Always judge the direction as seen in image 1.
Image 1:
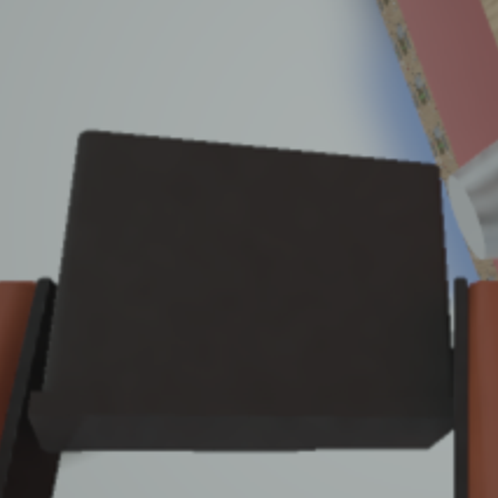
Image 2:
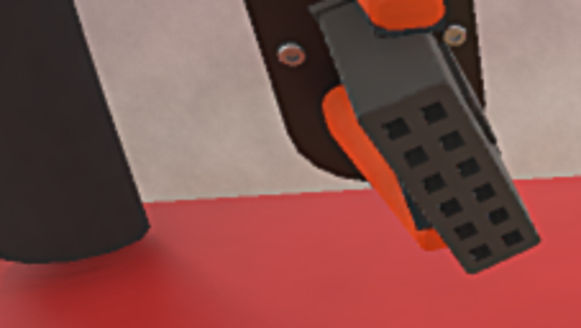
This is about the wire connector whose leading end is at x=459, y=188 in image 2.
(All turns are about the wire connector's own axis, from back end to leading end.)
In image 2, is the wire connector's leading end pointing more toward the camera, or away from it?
toward
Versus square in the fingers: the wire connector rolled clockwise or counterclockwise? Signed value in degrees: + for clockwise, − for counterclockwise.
17.9
